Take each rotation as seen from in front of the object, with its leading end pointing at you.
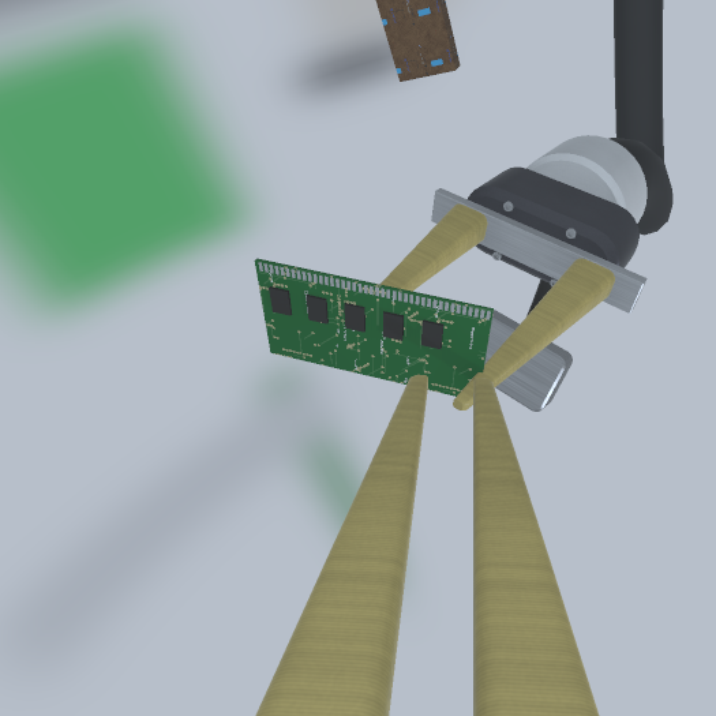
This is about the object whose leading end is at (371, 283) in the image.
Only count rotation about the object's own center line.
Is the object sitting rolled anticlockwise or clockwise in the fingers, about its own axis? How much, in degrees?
anticlockwise, 19 degrees
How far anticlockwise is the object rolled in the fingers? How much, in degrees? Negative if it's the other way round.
19
